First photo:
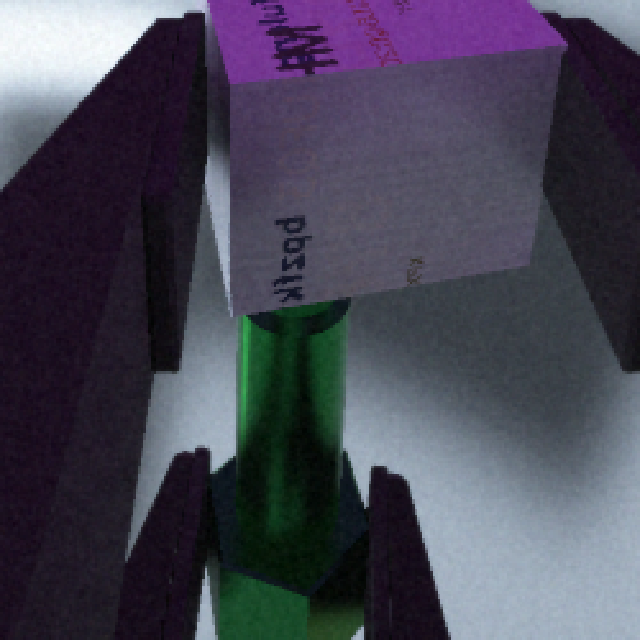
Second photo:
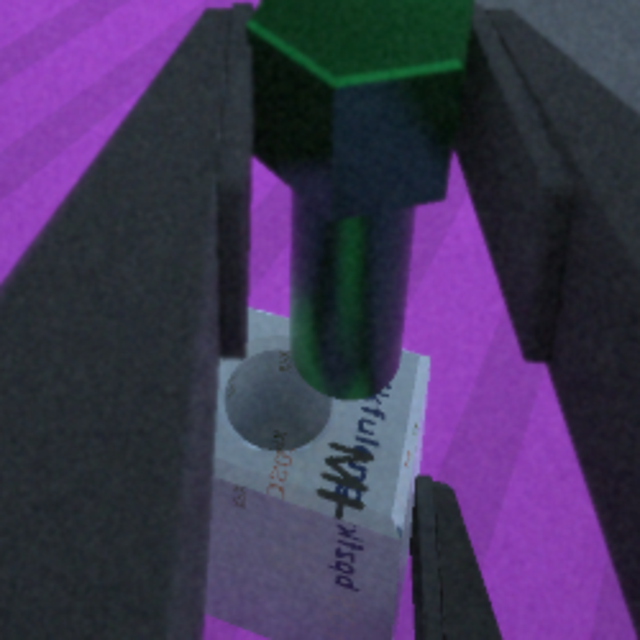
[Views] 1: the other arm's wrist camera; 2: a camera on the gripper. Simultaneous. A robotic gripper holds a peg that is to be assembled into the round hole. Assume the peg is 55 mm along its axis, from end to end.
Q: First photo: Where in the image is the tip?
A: (294, 281)
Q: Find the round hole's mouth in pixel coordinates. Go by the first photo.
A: (367, 211)
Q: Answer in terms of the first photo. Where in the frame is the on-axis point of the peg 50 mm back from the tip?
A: (284, 571)
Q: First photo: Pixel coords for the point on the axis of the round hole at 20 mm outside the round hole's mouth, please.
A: (358, 329)
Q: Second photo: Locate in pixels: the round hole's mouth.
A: (278, 390)
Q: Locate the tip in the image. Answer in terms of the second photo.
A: (344, 351)
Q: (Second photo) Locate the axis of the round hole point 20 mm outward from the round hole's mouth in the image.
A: (278, 279)
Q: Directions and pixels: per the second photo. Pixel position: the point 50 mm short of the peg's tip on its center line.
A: (361, 42)
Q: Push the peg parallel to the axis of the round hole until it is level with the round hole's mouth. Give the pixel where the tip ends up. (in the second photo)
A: (342, 406)
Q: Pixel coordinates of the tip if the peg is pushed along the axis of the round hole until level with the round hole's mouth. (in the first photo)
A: (296, 219)
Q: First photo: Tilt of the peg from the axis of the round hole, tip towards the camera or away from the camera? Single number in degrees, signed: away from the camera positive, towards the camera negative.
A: 6
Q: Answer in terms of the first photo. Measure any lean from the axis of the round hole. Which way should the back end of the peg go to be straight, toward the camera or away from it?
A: Away from the camera, by 6°.
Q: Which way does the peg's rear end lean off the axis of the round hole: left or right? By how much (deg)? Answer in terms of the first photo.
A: 0°
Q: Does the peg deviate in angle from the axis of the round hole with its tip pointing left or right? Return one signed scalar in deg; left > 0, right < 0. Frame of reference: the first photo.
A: 0
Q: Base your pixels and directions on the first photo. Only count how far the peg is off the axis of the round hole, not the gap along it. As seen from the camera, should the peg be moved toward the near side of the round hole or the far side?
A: far
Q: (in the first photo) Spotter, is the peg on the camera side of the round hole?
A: Yes
